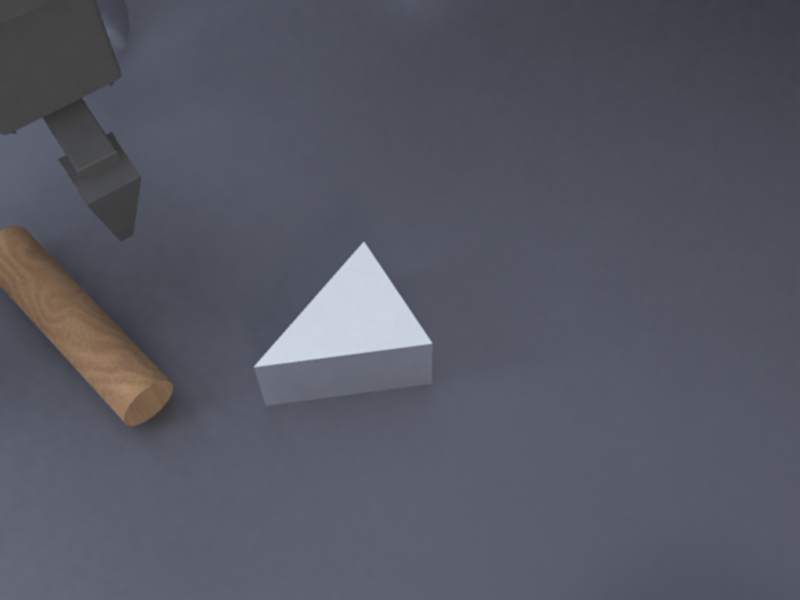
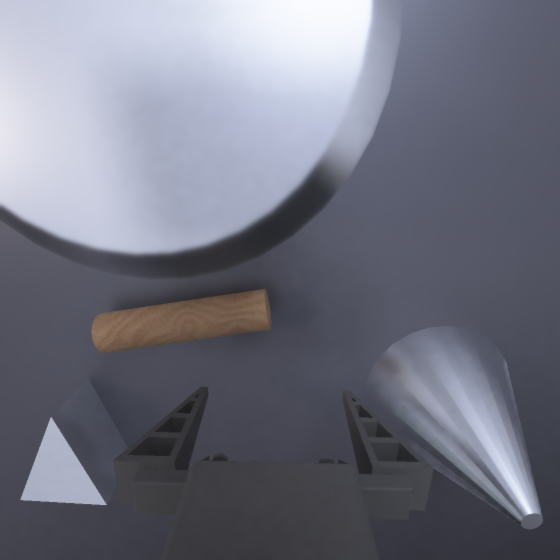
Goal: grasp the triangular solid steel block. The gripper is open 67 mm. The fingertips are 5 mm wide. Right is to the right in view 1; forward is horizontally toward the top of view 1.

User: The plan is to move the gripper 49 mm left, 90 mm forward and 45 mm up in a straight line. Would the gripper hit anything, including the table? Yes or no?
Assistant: Yes
